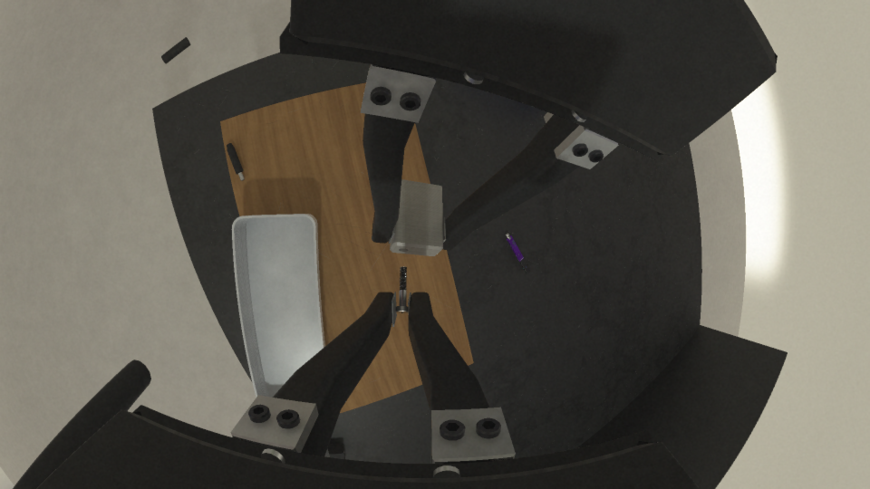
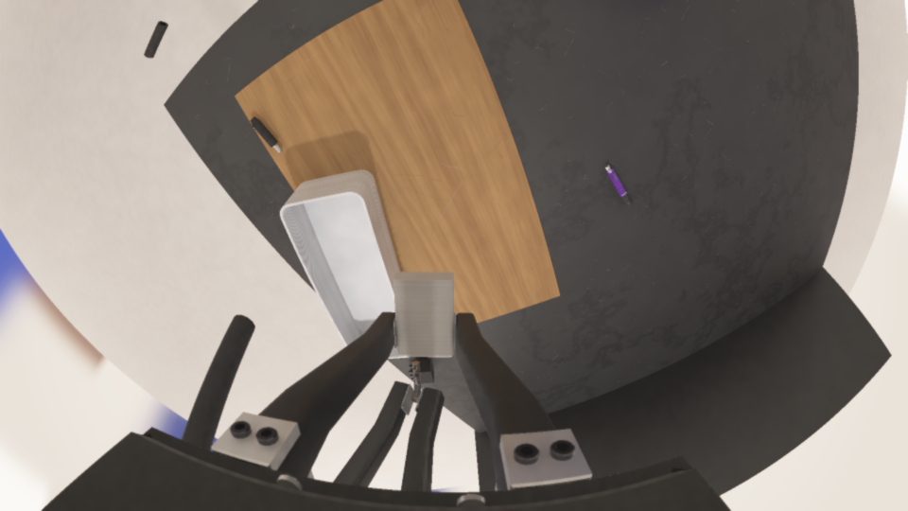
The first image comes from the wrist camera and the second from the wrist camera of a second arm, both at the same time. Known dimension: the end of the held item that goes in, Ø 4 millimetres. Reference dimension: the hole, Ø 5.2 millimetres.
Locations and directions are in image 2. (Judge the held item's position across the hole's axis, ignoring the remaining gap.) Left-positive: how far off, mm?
-1 mm

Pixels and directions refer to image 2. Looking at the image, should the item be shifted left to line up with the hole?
Yes

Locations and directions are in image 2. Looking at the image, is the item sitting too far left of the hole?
No

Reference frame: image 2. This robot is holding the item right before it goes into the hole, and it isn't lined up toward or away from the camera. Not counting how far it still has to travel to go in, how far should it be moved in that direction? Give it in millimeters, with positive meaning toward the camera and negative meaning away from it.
+3 mm

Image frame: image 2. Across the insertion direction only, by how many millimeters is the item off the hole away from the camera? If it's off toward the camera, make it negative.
+3 mm
